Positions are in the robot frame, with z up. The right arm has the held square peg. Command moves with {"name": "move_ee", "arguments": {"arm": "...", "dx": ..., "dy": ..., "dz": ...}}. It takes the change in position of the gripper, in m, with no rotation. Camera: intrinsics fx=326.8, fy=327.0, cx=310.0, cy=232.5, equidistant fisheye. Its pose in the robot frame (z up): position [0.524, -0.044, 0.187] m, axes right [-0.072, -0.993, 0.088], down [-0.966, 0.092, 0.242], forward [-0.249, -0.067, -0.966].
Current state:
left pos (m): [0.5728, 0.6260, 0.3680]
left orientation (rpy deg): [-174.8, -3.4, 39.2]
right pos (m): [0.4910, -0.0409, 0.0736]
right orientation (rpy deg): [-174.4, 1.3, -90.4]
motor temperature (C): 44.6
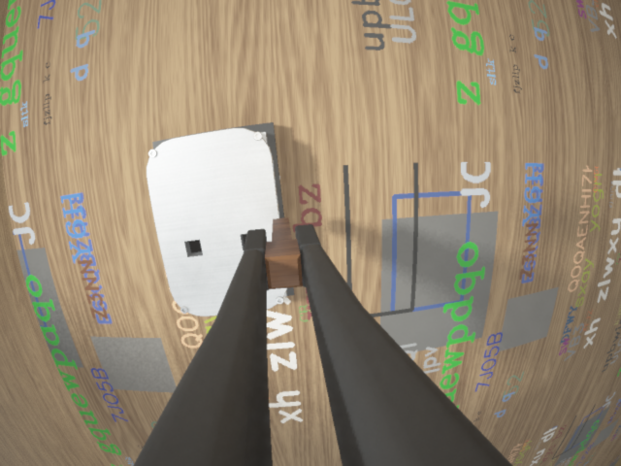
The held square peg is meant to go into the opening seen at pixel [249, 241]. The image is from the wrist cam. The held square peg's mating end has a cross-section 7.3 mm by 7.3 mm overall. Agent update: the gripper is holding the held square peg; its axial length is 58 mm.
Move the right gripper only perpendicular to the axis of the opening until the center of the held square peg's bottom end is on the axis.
{"name": "move_ee", "arguments": {"arm": "right", "dx": -0.0077, "dy": 0.0162, "dz": 0.0000}}
